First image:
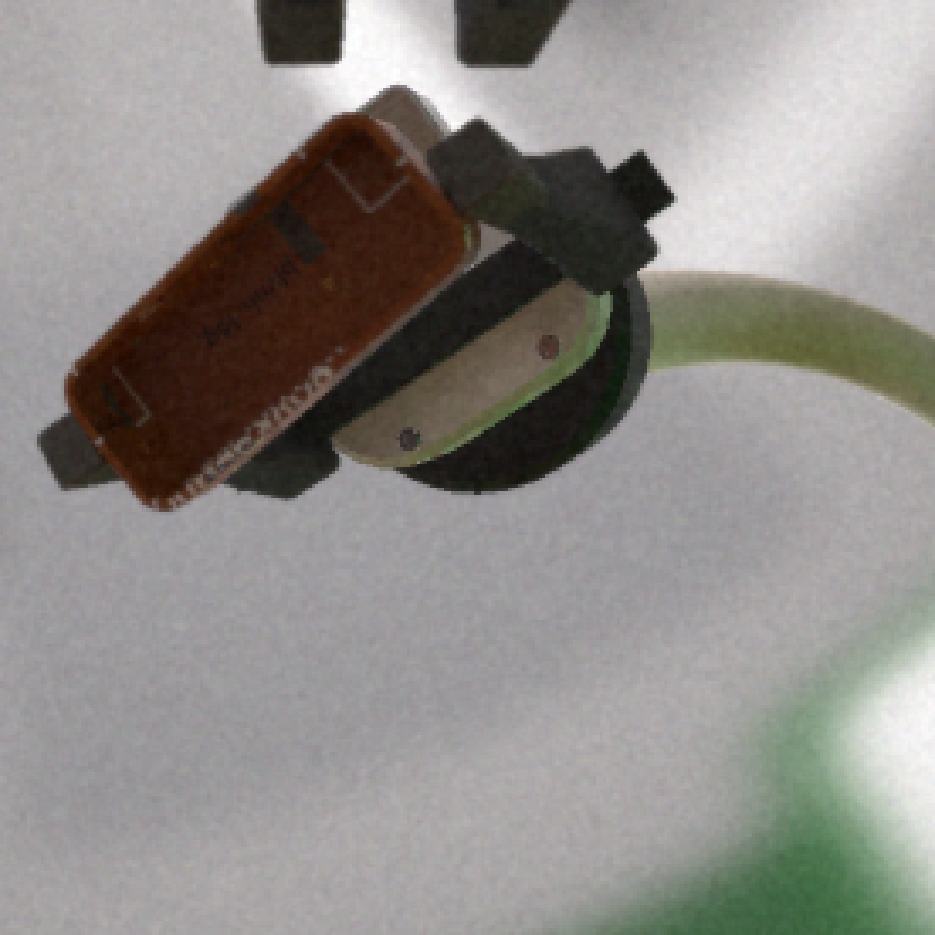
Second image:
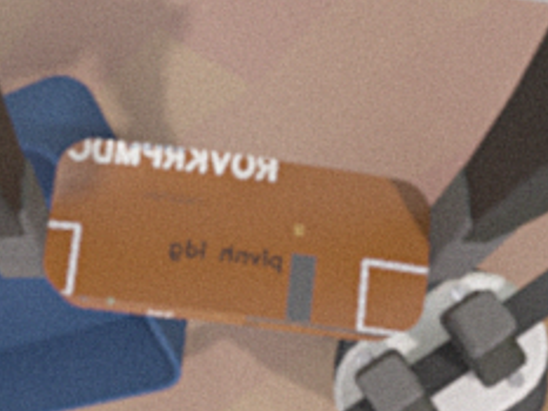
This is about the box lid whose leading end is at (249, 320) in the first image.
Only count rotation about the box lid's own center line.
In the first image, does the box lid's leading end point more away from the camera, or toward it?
Toward

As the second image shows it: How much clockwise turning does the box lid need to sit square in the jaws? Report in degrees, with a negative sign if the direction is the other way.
-6.8

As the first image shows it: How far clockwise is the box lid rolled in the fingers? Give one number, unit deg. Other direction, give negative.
-6.8

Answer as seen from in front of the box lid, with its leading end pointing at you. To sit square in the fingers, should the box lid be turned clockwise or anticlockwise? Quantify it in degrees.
Clockwise, 6.8°

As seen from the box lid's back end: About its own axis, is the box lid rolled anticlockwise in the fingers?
No
